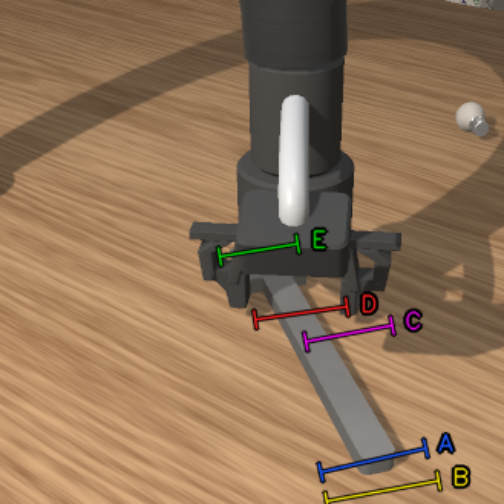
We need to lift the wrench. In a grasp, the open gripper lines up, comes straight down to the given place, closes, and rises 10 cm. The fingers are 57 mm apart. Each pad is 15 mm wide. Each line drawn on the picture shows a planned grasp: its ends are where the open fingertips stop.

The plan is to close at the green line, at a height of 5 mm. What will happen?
It swings in the fingers, since they grip too far from its center of mass.
